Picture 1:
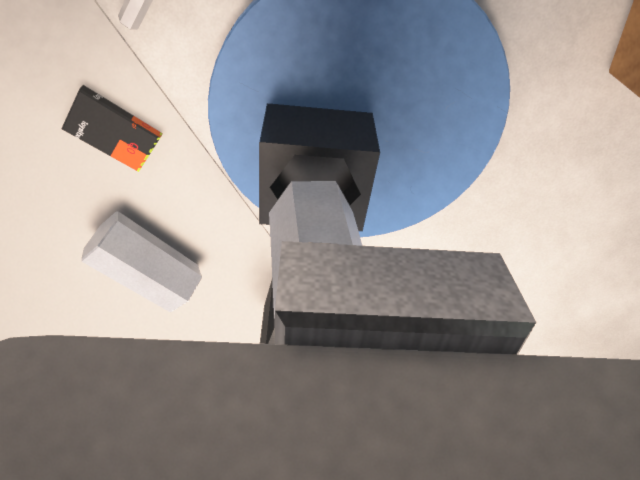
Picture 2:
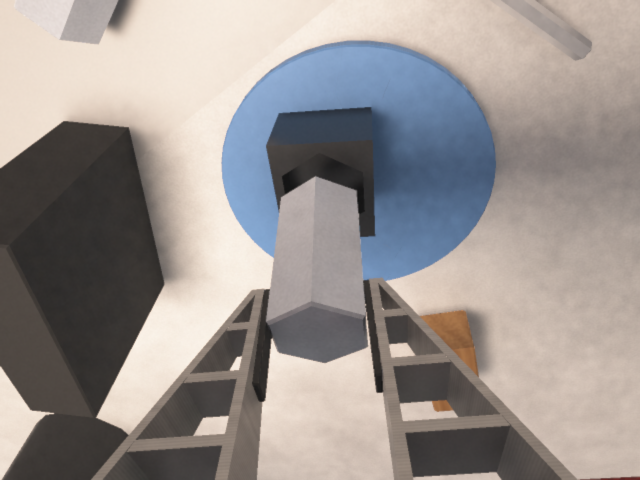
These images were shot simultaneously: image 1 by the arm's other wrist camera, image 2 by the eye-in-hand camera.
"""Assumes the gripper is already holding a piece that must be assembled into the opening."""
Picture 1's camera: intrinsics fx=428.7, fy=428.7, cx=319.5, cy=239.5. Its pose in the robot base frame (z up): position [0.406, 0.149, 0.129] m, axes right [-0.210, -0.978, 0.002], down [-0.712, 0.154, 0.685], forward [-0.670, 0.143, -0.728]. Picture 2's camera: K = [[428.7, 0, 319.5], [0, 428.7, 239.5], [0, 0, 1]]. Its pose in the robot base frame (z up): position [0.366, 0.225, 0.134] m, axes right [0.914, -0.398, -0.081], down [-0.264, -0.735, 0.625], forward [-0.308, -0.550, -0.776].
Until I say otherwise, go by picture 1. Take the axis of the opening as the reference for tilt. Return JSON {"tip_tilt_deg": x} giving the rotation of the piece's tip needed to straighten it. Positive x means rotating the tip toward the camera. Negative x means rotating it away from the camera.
{"tip_tilt_deg": 2.8}
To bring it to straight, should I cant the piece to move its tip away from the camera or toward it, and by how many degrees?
Tip toward the camera, 2.8°
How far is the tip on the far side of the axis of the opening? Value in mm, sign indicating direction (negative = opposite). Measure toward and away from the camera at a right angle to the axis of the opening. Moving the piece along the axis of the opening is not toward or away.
-0.1
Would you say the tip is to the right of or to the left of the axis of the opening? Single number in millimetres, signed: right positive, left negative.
-1.1
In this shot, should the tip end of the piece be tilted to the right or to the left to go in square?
It should be tilted to the right.
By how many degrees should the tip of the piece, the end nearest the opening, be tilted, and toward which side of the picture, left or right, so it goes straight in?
6.7° to the right
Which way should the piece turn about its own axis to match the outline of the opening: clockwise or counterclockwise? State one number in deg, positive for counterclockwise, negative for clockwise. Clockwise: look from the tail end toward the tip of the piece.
-1.2
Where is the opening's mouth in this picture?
(315, 190)
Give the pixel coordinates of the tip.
(311, 210)
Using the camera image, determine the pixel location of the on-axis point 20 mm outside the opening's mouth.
(315, 237)
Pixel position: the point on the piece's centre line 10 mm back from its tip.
(315, 234)
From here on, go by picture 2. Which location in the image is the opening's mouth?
(324, 194)
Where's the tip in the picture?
(321, 209)
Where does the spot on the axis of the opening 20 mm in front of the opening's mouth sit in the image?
(318, 236)
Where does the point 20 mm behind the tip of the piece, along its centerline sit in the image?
(320, 263)
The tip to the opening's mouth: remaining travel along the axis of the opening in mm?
9.2 mm
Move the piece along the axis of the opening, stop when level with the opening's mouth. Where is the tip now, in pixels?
(323, 190)
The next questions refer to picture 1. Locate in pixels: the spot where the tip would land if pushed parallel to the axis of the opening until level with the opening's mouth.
(311, 190)
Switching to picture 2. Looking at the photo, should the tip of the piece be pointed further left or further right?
It should be pointed further right.
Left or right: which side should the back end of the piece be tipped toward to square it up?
Left
